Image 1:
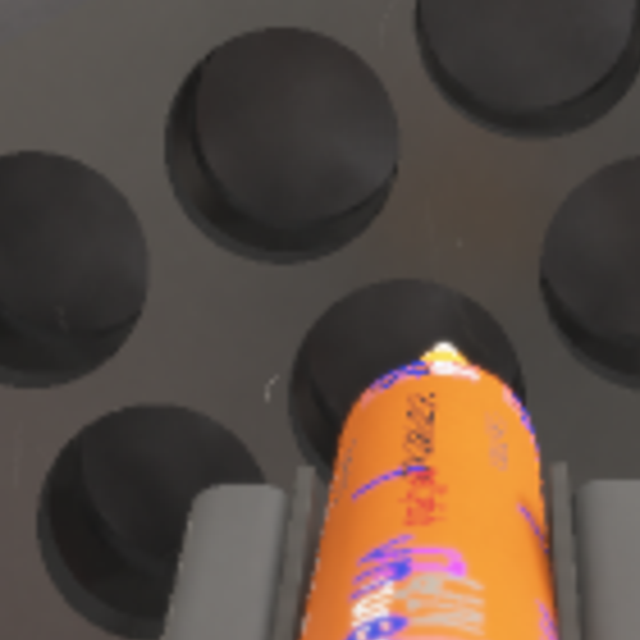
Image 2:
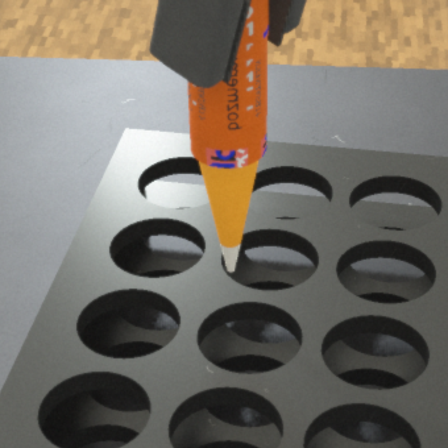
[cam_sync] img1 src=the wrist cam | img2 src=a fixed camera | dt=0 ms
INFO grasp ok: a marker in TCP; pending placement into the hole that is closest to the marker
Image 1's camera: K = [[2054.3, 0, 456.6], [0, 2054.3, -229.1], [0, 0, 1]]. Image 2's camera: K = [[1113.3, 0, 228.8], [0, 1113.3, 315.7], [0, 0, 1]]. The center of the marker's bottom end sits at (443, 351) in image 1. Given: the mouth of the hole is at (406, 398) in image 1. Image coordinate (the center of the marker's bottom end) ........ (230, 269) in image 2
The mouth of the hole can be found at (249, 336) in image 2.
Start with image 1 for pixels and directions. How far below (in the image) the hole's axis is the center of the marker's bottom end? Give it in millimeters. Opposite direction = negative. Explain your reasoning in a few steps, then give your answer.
Leading end at (443, 351), hole at (406, 398)
Gap along the axis ≈ 11.7 mm
Pushed straight in, it lands at (446, 317)
Its miss has a component of 80.4 px toward the top of the picture
Scale that way ≈ 11.04 px/mm
Offset = 80.4 / 11.04 = 7.3 mm
Final answer: -7.3
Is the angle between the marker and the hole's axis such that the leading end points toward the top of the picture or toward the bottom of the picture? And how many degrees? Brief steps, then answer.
Leading end at (443, 351)
50 mm back along its center line: (433, 566)
If it were straight, that would be at (427, 566)
The difference has a component of 0.1 px toward the top of the picture
At about 16.49 px/mm, that's 0.1 / 16.49 = 0.0 mm
Its rear end leans asin(0.0 / 50) = 0° that way
Final answer: 0°
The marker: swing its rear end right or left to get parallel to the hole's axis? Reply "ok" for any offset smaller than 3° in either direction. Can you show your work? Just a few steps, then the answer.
Leading end at (443, 351)
50 mm back along its center line: (433, 566)
If it were straight, that would be at (427, 566)
The difference has a component of 6.3 px right
At about 16.37 px/mm, that's 6.3 / 16.37 = 0.4 mm
Its rear end leans asin(0.4 / 50) = 0° that way
Final answer: ok
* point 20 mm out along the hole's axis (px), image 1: (396, 468)
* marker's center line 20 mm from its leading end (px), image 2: (229, 188)
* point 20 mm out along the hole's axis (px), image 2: (248, 260)
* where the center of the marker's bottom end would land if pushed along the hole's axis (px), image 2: (231, 313)
